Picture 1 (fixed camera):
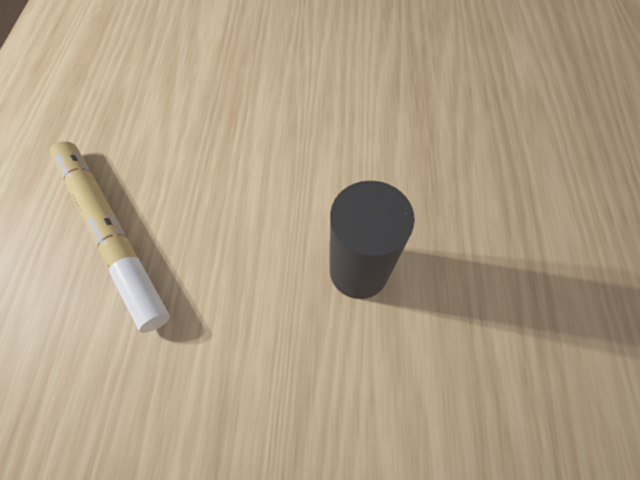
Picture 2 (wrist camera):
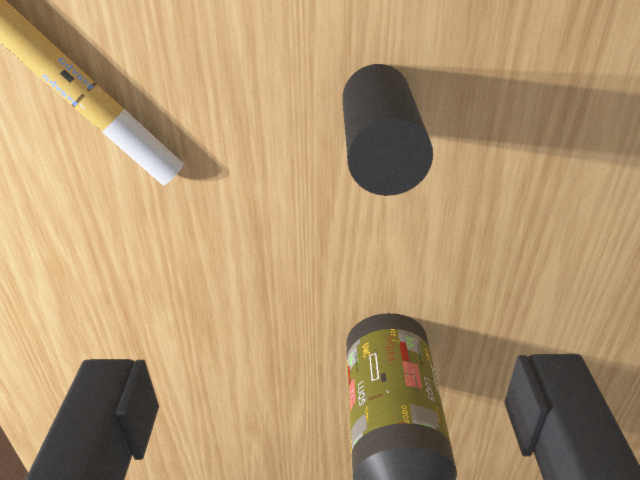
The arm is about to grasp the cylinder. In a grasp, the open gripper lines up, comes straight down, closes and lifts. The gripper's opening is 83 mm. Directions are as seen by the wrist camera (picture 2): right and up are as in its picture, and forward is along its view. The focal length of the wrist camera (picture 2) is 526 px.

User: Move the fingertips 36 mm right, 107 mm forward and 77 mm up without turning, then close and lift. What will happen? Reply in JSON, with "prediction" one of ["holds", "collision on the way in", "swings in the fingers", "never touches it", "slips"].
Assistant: {"prediction": "holds"}
